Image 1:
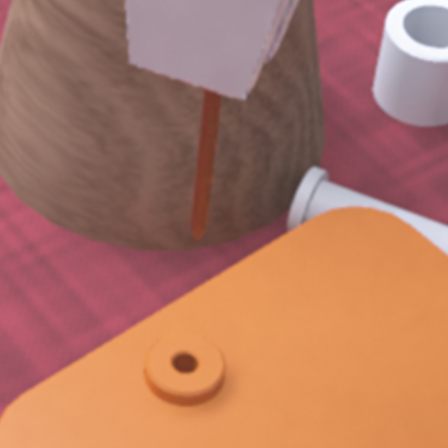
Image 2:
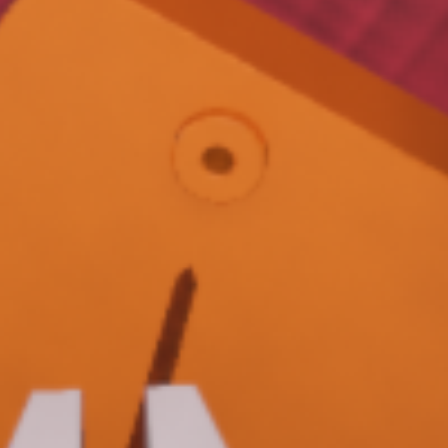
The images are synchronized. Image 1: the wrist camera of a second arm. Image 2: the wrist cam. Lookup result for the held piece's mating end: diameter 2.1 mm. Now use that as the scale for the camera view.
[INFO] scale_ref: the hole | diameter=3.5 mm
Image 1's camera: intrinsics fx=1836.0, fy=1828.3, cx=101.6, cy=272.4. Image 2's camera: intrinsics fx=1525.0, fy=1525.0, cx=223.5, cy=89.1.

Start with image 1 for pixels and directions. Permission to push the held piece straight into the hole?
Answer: Yes. It's lined up and straight, so slide it straight in.
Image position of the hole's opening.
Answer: [185, 362]
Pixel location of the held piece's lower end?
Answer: [196, 241]
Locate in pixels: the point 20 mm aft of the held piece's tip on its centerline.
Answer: [209, 122]
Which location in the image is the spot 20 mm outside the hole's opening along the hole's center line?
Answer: [196, 260]
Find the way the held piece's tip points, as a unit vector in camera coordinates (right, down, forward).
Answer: [-0.03, 0.66, 0.75]
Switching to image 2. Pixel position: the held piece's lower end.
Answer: [190, 266]
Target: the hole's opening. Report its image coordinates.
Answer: [218, 162]
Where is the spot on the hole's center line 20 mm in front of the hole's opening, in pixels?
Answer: [193, 252]
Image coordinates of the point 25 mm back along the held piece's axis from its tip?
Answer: [147, 422]
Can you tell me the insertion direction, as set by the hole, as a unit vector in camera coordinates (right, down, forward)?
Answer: [0.12, -0.40, 0.91]
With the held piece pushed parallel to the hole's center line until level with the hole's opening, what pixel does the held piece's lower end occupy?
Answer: [219, 160]
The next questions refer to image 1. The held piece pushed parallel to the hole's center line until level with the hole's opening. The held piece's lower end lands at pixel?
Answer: [184, 360]
